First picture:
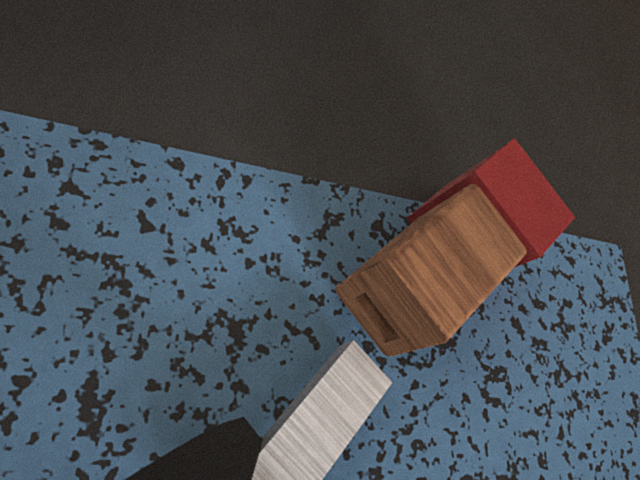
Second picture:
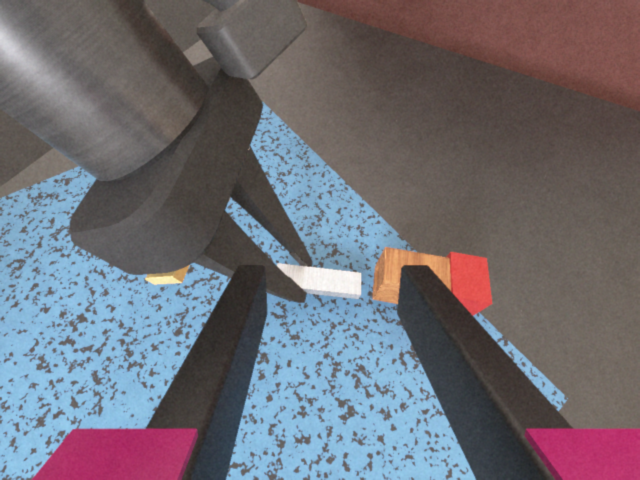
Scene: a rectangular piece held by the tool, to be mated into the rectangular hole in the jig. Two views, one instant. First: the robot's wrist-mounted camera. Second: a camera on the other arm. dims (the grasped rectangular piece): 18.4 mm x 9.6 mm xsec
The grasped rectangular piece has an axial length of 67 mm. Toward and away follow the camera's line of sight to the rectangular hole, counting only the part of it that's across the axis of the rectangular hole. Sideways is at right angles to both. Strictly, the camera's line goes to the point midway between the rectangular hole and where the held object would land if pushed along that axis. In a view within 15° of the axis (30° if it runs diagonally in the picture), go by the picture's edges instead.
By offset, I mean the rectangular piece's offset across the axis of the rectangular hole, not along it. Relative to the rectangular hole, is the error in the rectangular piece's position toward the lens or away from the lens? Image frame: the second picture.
Toward the lens
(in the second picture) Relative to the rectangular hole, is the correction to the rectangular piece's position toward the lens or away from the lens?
Away from the lens
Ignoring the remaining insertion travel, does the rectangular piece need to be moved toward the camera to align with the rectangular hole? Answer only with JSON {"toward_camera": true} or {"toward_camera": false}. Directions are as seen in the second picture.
{"toward_camera": false}
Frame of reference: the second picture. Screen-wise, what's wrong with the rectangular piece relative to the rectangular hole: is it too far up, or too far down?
It's too far down on the screen.
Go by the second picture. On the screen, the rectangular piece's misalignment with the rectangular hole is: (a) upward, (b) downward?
(b) downward
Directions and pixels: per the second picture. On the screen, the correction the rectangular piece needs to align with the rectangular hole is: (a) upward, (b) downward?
(a) upward
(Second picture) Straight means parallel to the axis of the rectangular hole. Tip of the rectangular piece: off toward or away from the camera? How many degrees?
Away, 5°
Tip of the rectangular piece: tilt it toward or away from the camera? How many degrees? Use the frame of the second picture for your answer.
Toward, 5°
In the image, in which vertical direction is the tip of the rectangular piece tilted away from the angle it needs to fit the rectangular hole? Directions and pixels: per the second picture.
Up
